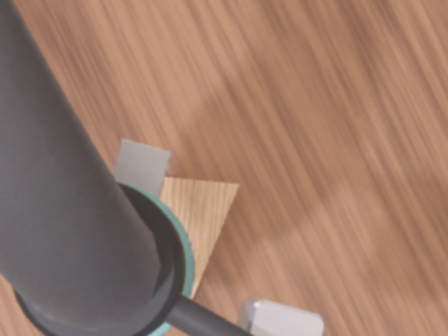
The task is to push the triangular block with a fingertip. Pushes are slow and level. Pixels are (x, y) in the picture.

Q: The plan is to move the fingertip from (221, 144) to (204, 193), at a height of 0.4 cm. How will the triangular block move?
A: It slides along with almost no turn.
